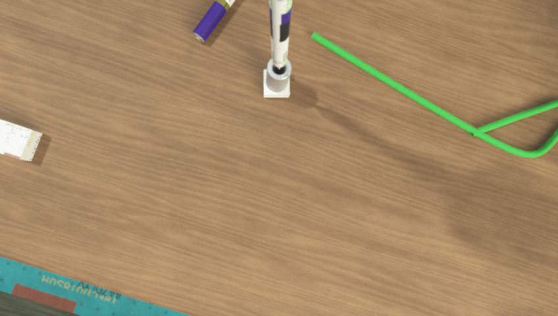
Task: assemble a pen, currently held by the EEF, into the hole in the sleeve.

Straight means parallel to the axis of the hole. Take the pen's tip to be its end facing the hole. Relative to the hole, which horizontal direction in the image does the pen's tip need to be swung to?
Left
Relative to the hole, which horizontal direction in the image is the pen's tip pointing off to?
Right
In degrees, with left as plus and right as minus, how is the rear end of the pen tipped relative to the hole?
+3°
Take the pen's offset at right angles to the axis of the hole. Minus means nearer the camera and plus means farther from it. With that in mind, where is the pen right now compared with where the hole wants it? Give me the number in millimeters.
-3.0 mm
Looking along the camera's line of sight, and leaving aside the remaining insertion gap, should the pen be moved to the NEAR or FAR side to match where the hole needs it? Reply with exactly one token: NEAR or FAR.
FAR
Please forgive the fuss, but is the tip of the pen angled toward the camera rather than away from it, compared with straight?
No
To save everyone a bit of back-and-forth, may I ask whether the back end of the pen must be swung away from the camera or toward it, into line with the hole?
Away
